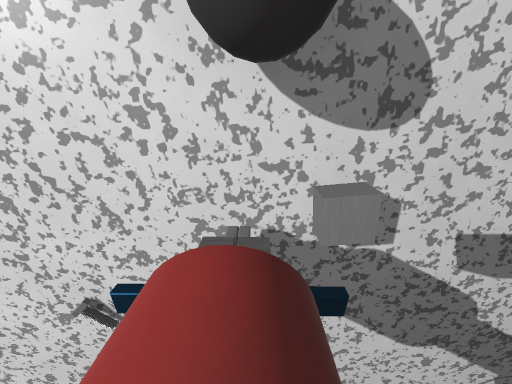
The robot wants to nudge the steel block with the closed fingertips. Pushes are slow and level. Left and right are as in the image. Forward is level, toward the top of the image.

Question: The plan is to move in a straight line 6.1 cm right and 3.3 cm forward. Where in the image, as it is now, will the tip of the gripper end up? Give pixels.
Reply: (334, 197)

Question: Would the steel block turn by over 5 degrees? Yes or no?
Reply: Yes

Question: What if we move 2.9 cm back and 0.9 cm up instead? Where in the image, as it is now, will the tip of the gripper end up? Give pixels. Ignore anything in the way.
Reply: (239, 281)

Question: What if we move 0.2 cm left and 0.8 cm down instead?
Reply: (237, 233)
